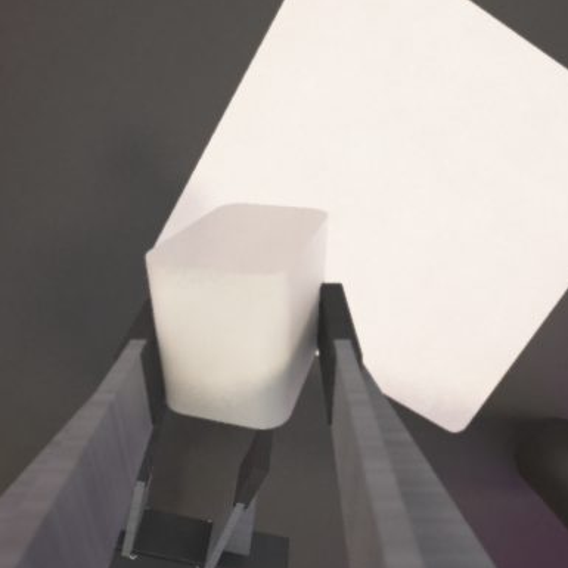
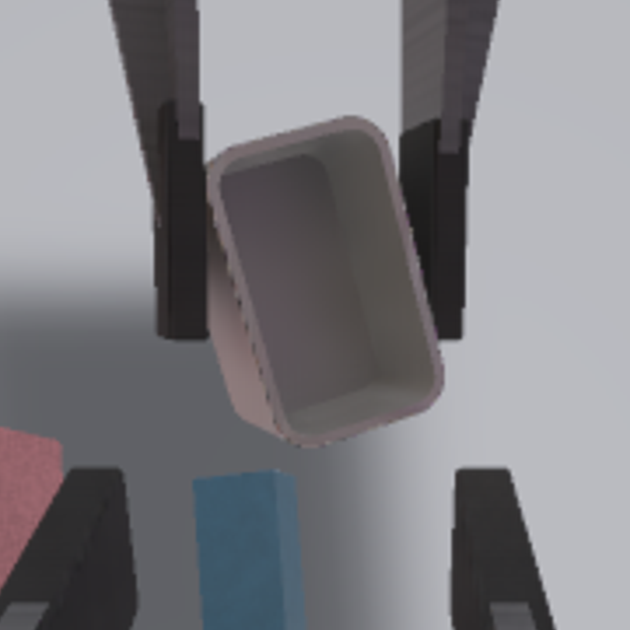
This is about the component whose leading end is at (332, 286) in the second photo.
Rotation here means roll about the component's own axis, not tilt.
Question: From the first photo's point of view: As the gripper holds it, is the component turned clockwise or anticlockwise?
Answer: clockwise
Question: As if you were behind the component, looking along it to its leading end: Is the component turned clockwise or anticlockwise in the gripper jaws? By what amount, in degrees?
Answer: clockwise, 16°
